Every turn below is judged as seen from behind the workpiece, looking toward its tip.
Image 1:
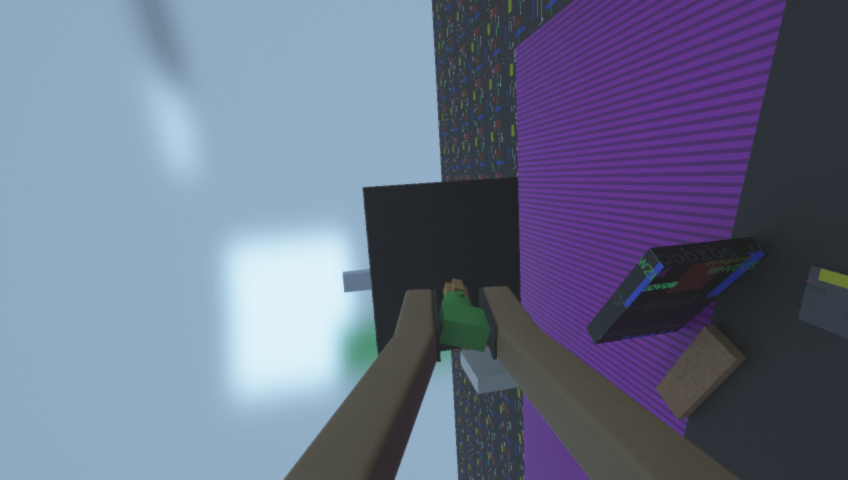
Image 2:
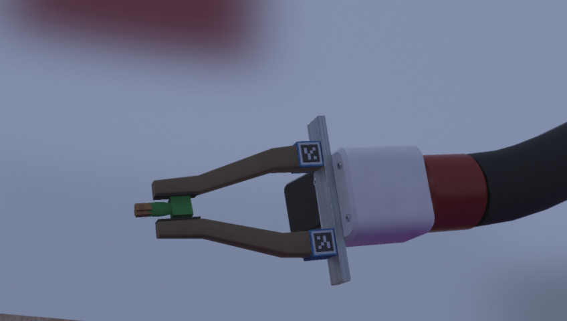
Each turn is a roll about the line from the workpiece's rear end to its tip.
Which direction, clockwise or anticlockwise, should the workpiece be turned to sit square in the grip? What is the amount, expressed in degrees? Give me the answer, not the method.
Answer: anticlockwise, 15°
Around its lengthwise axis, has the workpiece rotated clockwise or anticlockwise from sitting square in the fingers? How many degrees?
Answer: clockwise, 15°
